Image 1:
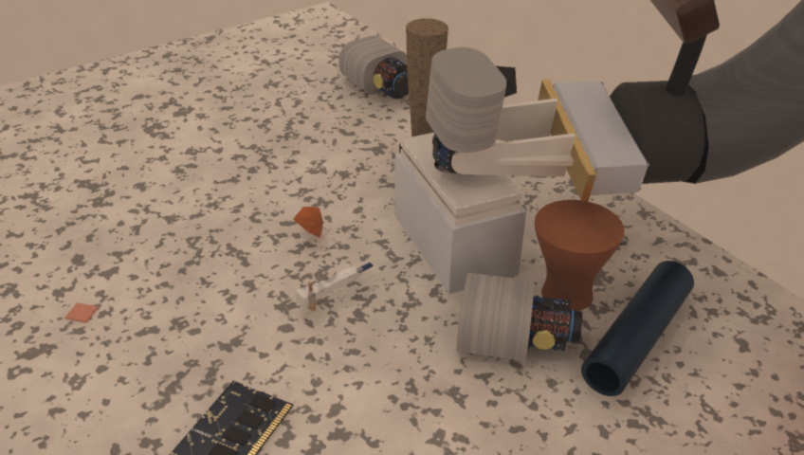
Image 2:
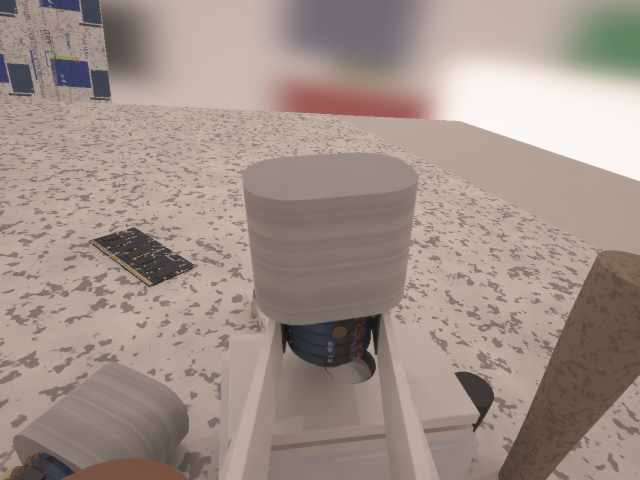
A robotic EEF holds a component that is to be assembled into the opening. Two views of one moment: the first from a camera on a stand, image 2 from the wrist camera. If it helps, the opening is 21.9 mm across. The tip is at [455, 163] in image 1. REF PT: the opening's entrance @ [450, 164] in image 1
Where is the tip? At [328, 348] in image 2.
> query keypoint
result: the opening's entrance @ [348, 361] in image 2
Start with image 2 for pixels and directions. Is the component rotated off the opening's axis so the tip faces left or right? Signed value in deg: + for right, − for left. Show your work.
Tip at [328, 348]
50 mm back along its center line: [329, 247]
If it were straight, that would be at [347, 246]
The difference has a component of 17.1 px left
At about 2.76 px/mm, that's 17.1 / 2.76 = 6.2 mm
Its tail end leans asin(6.2 / 50) = 7° that way, so its tip points right
Answer: 7
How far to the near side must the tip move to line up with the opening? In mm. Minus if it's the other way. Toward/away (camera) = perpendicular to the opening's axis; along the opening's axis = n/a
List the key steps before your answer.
Image 2: tip at [328, 348], opening at [348, 361]
Image 1: tip at [455, 163], opening at [450, 164]
Let g be the gap along the axis, d the offset away from image 2's camera, and s the offset to the right in image 2
s ≈ -9.7 mm
In image 2 it looks 2.9 mm out along the axis: 0.71 g + 0.7 d + 0.03 s = 2.9
In image 1 it looks 3.4 mm across the axis (right is positive): -1.0 d - 0.08 s = 3.4
Solving: g = 7.1 mm, d = -2.6 mm
Answer: -2.6
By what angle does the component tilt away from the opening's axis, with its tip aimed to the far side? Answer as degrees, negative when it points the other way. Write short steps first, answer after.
Tip at [328, 348]
50 mm back along its center line: [329, 247]
If it were straight, that would be at [347, 246]
The difference has a component of 3.6 px to the near side
At about 1.33 px/mm, that's 3.6 / 1.33 = 2.7 mm
Its tail end leans asin(2.7 / 50) = 3° that way, so its tip points to the far side
Answer: 3
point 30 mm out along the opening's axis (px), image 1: [452, 128]
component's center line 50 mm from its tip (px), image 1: [463, 106]
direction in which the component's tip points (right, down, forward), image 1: [-0.07, 0.71, 0.70]
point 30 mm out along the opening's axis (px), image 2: [361, 307]
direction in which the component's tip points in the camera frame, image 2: [0.01, 0.87, 0.50]
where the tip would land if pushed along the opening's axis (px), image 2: [326, 360]
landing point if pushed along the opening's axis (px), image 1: [454, 171]
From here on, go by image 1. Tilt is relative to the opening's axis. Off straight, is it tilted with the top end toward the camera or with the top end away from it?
Top toward
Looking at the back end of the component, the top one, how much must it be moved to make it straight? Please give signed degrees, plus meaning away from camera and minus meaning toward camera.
+7°
